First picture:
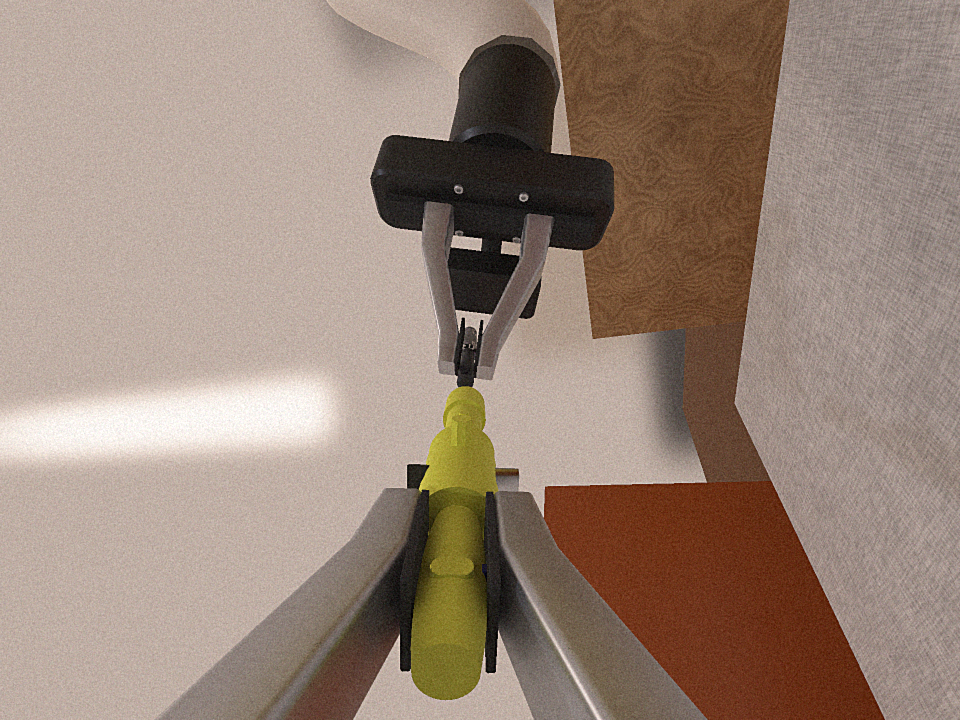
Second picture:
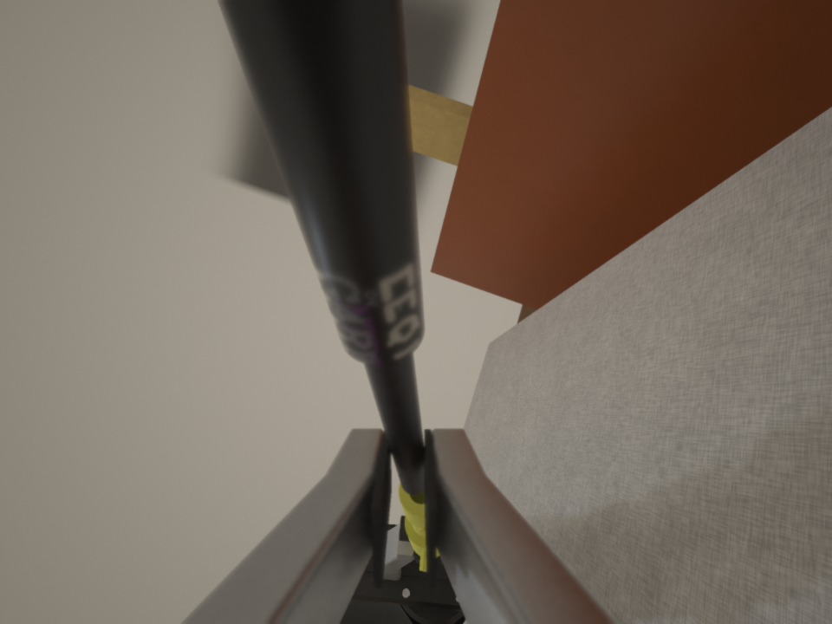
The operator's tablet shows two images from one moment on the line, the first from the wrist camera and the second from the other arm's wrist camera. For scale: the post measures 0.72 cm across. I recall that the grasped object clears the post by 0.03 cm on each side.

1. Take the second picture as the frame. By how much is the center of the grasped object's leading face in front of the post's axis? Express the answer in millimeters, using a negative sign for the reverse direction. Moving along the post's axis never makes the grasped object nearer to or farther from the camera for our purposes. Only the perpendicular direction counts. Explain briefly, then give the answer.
The second picture: leading end at [421, 490], post at [414, 481]
The first picture: leading end at [465, 404], post at [465, 383]
Let g be the gap along the axis, d the offset away from the second picture's camera, and s the offset to the right in the second picture
s ≈ 1.4 mm
In the second picture it looks 2.8 mm out along the axis: 0.29 g - 0.96 d + 0.02 s = 2.8
In the first picture it looks 7.9 mm out along the axis: 0.27 g + 0.94 d + 0.21 s = 7.9
Solving: g = 18.6 mm, d = 2.7 mm
Final answer: -2.7
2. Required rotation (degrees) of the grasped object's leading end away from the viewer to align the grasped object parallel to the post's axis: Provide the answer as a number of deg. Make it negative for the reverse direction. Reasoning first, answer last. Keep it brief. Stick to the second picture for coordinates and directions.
Leading end at [421, 490]
20 mm back along its center line: [424, 506]
If it were straight, that would be at [424, 506]
The difference has a component of 0.0 px toward the viewer
At about 3.15 px/mm, that's 0.0 / 3.15 = 0.0 mm
Its rear end leans asin(0.0 / 20) = 0° that way
Final answer: 0
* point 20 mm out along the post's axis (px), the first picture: [463, 397]
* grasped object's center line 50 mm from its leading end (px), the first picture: [460, 467]
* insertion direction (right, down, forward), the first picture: [-0.01, -0.21, 0.98]
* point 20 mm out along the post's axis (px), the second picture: [418, 501]
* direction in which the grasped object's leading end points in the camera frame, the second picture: [-0.06, -0.66, -0.75]
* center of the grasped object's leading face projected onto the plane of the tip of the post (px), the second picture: [417, 470]
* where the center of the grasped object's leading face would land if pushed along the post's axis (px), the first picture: [466, 390]
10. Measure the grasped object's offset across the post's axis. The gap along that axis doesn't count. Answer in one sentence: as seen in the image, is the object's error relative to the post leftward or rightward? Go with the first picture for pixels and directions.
Its error is rightward.
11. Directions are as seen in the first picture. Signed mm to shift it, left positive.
0.8 mm
